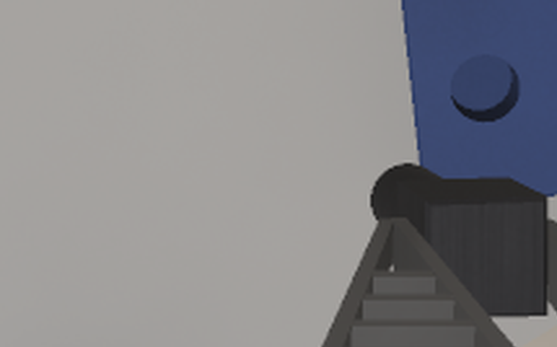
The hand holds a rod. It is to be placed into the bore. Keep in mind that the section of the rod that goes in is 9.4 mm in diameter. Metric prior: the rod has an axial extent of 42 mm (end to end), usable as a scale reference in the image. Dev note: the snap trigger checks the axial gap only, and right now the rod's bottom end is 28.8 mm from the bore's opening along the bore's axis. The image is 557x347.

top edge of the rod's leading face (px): (407, 163)
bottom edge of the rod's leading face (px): (406, 235)
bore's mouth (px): (484, 88)
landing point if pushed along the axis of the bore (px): (406, 166)
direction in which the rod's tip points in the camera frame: [0.00, -0.12, 0.99]
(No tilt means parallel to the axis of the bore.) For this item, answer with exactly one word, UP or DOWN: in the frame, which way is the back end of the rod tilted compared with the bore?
UP
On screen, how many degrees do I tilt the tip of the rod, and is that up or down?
2°, up
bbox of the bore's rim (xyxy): [450, 54, 519, 122]
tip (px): (407, 199)
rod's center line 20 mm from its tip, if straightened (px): (407, 229)
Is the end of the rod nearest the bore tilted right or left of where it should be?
left
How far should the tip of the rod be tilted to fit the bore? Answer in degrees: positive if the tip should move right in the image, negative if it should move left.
+11°
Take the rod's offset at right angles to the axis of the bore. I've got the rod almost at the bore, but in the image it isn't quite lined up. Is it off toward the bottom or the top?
bottom
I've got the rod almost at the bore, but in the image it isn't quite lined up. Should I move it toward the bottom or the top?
top
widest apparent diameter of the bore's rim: 70 px
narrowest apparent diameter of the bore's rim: 67 px
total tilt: 11°
